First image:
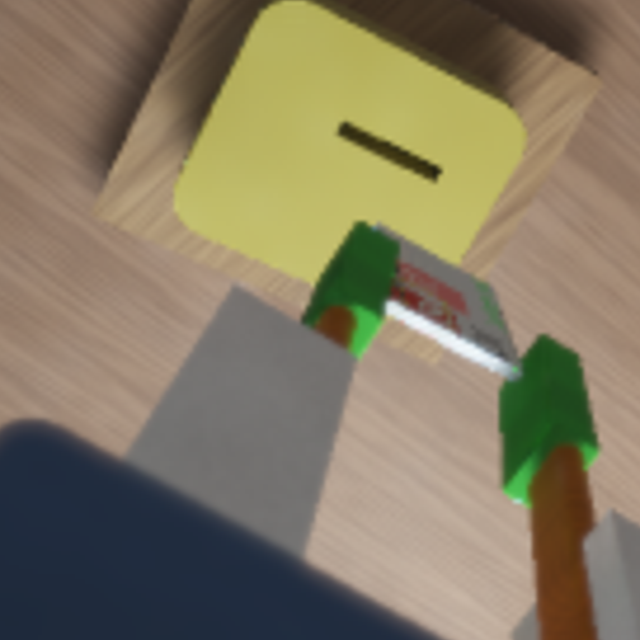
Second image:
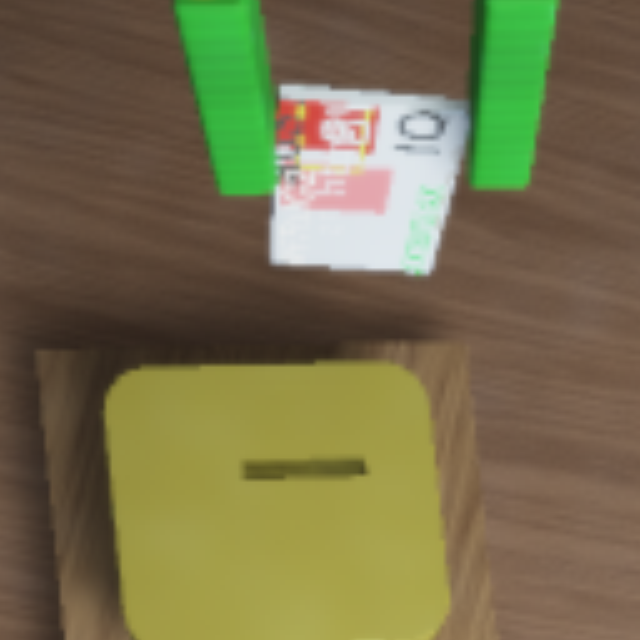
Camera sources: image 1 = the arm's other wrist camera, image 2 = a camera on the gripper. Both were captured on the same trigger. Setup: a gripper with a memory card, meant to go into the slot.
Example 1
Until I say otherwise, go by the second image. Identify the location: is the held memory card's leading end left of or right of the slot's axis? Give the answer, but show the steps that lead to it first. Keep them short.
Leading end at [351, 261], slot at [304, 468]
Gap along the axis ≈ 66.0 mm
Pushed straight in, it lands at [319, 459]
Its miss has a component of 12.9 px right
Scale that way ≈ 4.86 px/mm
Offset = 12.9 / 4.86 = 2.7 mm
=> right
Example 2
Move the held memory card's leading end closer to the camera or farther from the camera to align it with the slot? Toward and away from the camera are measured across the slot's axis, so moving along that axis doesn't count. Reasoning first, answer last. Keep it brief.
The second image: leading end at [351, 261], slot at [304, 468]
The first image: leading end at [433, 259], slot at [390, 152]
Let g be the gap along the axis, d the offset away from the second image's camera, and s the offset to the right in the second image
s ≈ 2.7 mm
In the second image it looks 29.8 mm out along the axis: 0.42 g + 0.91 d - 0.01 s = 29.8
In the first image it looks 19.7 mm out along the axis: 0.29 g - 0.58 d + 0.76 s = 19.7
Solving: g = 65.7 mm, d = 2.4 mm
=> closer
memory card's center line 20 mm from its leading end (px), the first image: [445, 307]
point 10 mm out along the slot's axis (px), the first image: [392, 165]
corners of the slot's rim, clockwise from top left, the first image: [343, 119], [443, 169], [435, 183], [335, 134]
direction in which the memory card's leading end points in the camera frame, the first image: [-0.14, -0.35, 0.93]
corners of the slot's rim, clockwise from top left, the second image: [241, 461], [365, 456], [367, 475], [243, 480]
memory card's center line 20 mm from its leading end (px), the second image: [365, 168]
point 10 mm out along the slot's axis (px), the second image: [307, 446]
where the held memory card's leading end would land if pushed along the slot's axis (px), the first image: [406, 151]
